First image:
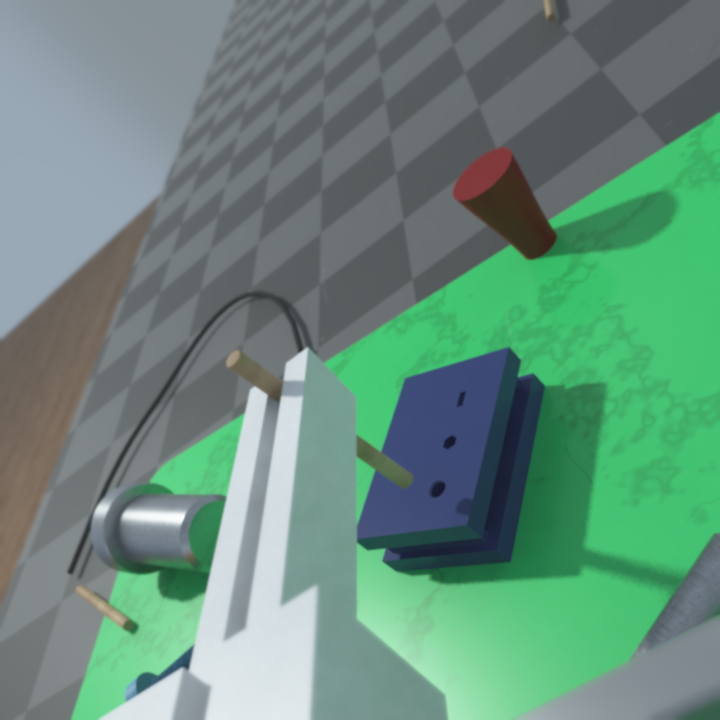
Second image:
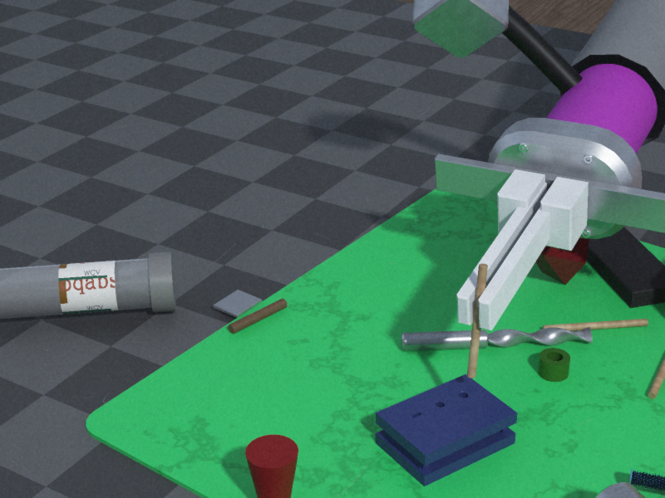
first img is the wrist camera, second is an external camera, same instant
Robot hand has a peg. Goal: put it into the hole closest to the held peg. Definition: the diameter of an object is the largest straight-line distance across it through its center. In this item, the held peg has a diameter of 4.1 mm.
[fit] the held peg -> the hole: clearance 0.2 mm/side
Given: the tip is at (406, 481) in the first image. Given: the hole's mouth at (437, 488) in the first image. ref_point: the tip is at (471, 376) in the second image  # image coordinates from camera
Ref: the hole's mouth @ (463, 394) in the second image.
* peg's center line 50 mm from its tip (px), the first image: (256, 375)
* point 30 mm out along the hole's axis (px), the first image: (357, 420)
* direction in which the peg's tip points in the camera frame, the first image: [0.63, 0.51, 0.58]
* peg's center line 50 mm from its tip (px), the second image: (481, 278)
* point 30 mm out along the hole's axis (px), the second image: (465, 341)
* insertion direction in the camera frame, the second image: [0.01, 0.87, 0.49]
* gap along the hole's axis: 9.5 mm
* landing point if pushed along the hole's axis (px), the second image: (470, 392)
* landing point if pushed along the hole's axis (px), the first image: (431, 501)

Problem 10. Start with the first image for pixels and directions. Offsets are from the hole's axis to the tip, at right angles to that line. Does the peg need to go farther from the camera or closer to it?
Farther from the camera, by 1.2 mm.

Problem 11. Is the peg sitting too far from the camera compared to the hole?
No

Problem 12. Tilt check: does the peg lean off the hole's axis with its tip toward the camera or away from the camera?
away

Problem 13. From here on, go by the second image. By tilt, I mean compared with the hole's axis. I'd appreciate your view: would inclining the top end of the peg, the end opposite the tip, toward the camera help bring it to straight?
Yes

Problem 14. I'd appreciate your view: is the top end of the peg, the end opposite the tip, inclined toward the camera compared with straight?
No

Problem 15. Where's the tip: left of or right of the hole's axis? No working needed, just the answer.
right
